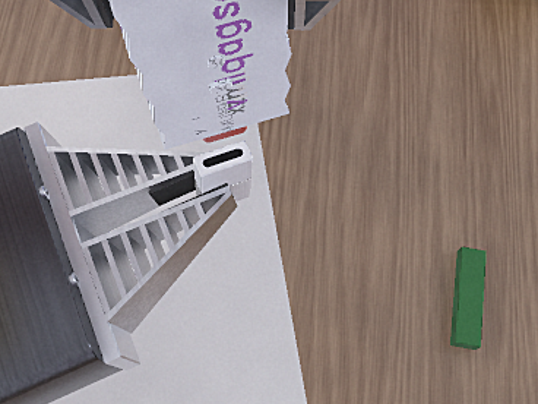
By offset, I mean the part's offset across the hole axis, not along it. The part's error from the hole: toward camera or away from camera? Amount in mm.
Toward camera, 1.7 mm.

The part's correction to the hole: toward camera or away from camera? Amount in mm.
Away from camera, 1.7 mm.

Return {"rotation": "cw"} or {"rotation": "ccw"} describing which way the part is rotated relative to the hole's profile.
{"rotation": "cw"}

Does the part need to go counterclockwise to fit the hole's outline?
Yes

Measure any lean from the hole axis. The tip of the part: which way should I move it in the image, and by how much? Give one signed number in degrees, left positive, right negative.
5°

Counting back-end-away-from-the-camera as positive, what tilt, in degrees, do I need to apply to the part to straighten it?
4 degrees

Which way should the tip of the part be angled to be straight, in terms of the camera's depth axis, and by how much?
Toward the camera, 4°

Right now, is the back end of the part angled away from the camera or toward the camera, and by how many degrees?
Toward the camera, 4 degrees
